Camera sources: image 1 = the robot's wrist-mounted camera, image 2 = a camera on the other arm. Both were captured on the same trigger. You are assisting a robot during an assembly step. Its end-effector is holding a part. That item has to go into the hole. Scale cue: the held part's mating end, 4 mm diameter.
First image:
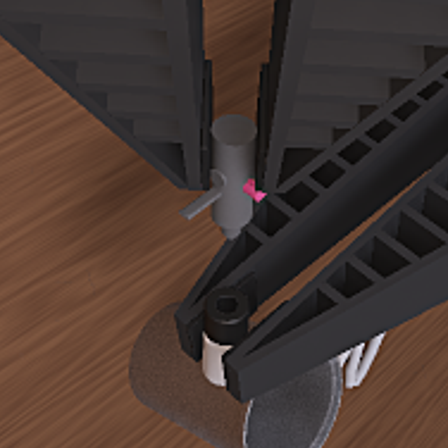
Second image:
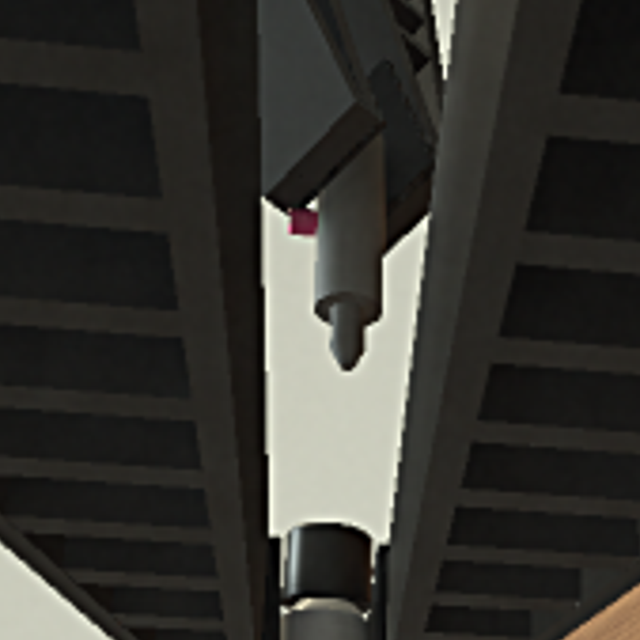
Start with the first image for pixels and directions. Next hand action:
Tilt the part's back end 3° further from the camera, pivoting on its tip. Move the part 1.2 mm nearer to the camera. Then push it straight in.
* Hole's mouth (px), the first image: [227, 304]
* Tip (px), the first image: [230, 236]
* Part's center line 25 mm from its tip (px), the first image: [233, 146]
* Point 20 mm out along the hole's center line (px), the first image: [230, 240]
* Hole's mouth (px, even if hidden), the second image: [330, 535]
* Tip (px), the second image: [347, 367]
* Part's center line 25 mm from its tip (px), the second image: [351, 174]
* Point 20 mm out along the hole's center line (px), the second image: [340, 369]
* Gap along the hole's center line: 19.8 mm
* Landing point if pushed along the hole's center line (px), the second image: [337, 533]
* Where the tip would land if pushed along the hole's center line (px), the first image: [227, 299]
